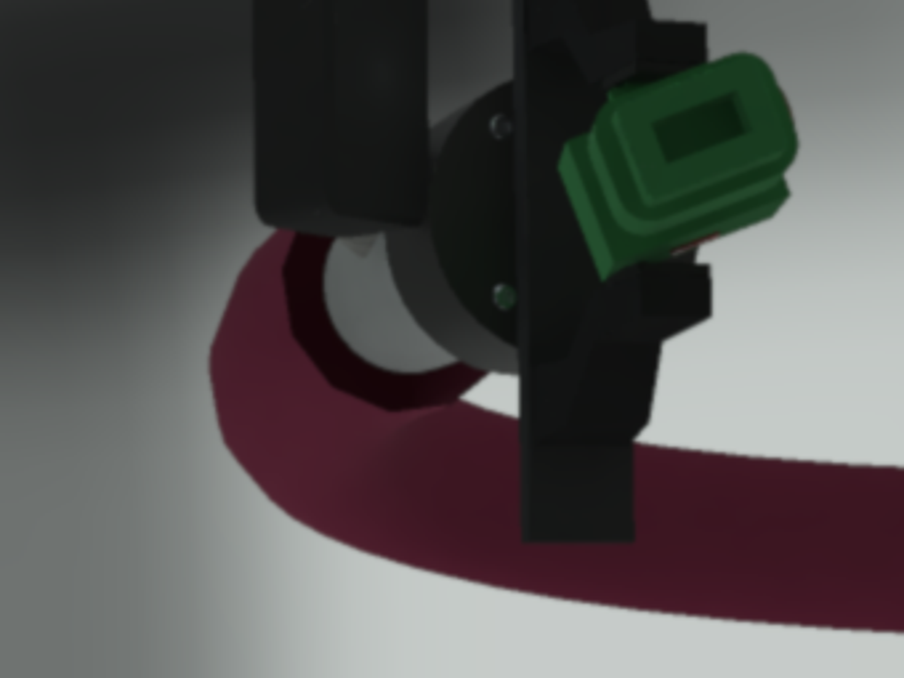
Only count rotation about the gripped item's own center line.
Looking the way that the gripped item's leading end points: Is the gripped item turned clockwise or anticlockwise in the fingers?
clockwise
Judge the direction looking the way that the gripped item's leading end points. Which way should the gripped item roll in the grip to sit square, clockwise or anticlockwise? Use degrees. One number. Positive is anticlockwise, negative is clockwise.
20
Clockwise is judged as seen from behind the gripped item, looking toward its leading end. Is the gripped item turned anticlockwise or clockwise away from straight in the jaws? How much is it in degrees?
clockwise, 20 deg
